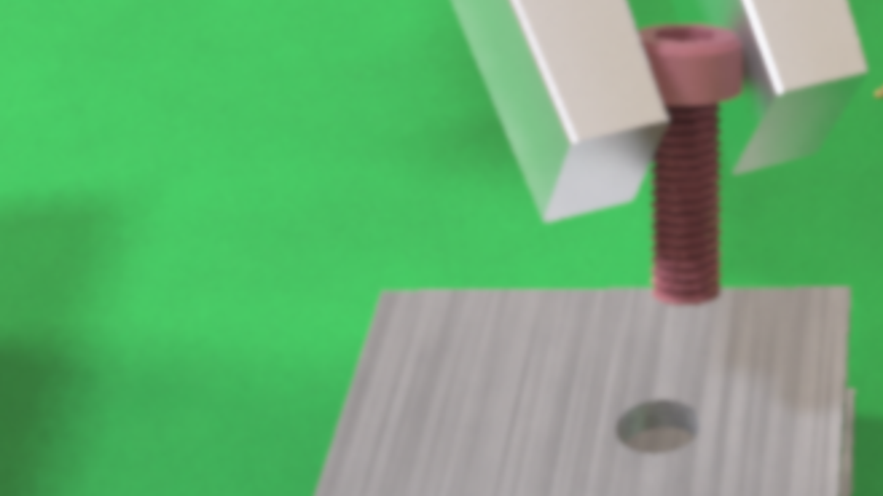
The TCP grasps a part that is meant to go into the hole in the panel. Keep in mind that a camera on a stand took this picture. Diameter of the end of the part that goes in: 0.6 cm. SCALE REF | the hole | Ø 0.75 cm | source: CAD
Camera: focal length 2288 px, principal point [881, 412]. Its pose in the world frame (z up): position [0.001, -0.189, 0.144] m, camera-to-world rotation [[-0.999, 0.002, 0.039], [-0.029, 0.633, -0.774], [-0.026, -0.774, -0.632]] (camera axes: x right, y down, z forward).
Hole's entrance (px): [658, 426]
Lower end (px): [686, 295]
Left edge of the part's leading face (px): [651, 295]
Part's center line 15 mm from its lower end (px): [685, 121]
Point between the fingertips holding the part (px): [702, 148]
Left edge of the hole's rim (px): [615, 430]
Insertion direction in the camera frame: [0.03, 0.77, 0.63]
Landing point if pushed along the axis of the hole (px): [699, 429]

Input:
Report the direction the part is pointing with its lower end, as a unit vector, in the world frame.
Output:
[0.04, 0.29, -0.95]

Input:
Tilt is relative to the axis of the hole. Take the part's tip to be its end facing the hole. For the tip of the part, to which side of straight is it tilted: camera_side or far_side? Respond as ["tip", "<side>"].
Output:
["tip", "camera_side"]

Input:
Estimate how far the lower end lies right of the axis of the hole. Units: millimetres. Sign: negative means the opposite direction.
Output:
3.6

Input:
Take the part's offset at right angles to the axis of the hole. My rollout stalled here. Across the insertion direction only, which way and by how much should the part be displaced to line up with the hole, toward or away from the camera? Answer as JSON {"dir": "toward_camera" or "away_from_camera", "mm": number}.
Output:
{"dir": "away_from_camera", "mm": 1.0}

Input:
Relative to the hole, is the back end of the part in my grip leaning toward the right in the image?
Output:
Yes

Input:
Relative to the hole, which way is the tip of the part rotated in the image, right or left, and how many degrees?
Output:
Left, 5.1 degrees
